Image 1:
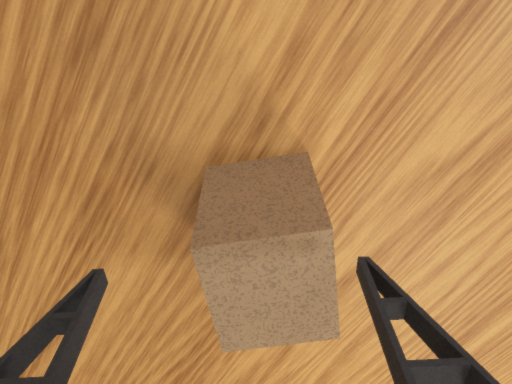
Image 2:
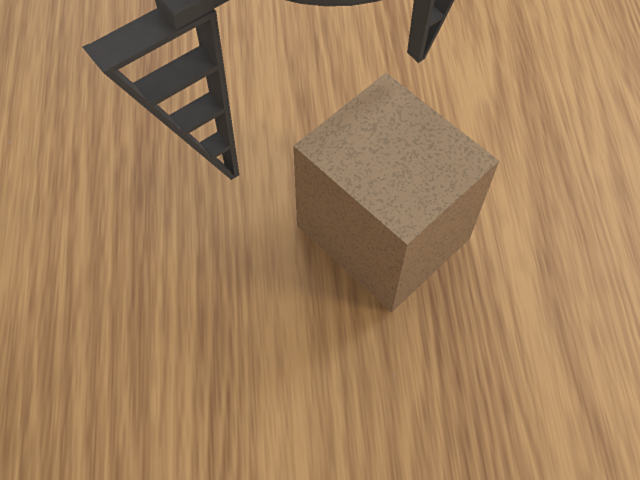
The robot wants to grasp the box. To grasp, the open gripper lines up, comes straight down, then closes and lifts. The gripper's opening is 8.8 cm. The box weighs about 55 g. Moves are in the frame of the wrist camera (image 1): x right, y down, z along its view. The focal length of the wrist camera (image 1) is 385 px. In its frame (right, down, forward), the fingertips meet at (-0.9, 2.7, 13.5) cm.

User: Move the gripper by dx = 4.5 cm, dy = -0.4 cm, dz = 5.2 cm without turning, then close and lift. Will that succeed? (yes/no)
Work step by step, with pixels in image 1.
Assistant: Open fingertips: (239, 245) and (420, 236)
Their height above the table: 3.2 cm
Way in: a finger hits the box at (228, 292).
Answer: no
